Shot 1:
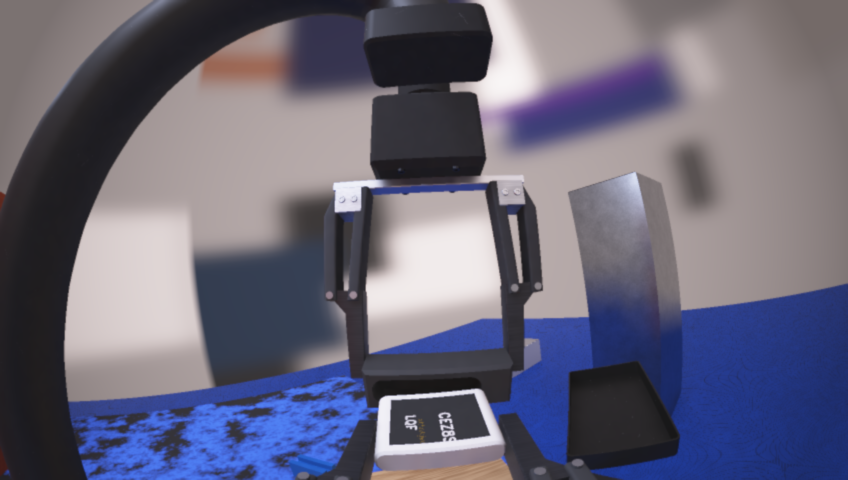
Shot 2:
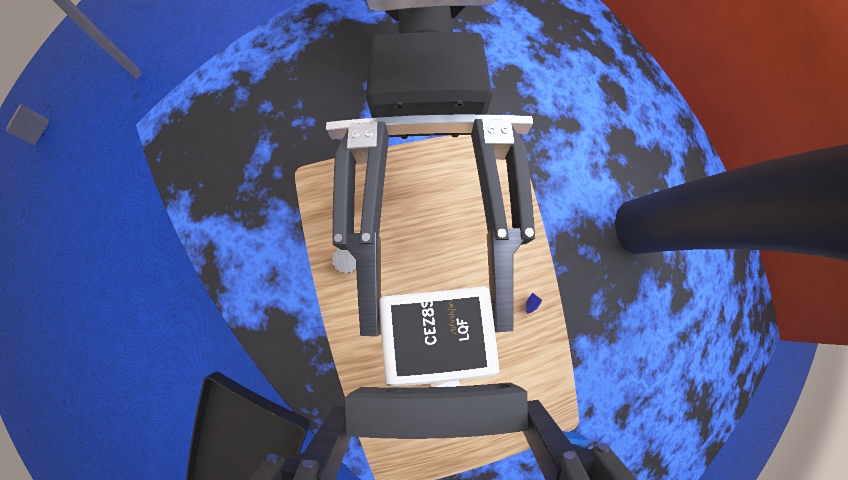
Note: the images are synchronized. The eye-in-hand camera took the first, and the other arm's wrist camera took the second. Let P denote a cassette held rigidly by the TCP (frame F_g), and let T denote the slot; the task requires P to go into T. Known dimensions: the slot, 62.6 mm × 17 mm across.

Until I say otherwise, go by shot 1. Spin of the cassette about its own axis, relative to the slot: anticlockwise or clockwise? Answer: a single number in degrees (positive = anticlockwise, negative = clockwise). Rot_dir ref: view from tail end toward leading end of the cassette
0
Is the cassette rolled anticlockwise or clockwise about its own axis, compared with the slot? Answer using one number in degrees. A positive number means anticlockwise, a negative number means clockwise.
0
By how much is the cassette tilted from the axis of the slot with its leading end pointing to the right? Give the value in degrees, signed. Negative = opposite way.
-4
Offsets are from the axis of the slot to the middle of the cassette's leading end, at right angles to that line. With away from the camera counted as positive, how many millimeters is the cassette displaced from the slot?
5 mm
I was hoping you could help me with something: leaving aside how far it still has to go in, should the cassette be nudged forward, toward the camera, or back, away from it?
forward
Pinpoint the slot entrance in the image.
[426, 391]
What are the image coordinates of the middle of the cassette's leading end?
[432, 401]
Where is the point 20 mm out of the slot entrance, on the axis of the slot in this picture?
[426, 412]
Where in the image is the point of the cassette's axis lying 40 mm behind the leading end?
[440, 449]
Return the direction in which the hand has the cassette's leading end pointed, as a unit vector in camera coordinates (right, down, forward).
[-0.07, -0.12, 0.99]
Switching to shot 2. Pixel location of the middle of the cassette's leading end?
[442, 380]
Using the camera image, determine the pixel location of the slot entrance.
[449, 389]
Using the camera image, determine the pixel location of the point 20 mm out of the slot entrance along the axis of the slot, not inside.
[448, 351]
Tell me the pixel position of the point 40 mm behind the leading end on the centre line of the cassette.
[435, 306]
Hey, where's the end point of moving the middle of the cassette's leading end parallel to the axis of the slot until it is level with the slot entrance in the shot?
[443, 388]
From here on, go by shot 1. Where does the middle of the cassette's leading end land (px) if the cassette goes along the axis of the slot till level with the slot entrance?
[432, 397]
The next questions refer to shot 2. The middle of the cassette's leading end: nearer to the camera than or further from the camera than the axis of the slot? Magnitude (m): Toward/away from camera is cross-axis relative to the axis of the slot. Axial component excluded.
Further, 0.005 m
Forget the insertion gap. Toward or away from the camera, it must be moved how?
Toward the camera
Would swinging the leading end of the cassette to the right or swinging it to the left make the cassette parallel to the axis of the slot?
Left
